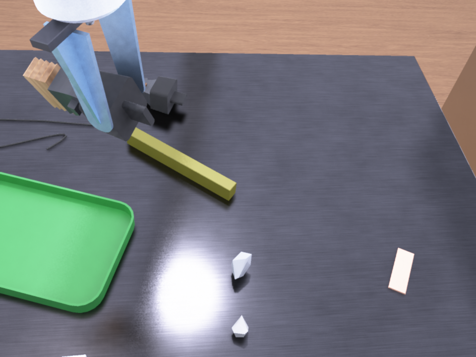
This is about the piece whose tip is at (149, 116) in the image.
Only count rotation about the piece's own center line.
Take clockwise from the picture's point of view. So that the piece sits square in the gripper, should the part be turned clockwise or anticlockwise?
Clockwise

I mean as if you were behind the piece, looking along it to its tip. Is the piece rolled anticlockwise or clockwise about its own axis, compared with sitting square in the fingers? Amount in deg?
17 degrees clockwise

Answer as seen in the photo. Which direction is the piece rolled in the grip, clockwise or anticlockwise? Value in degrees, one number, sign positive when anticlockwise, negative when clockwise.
+17
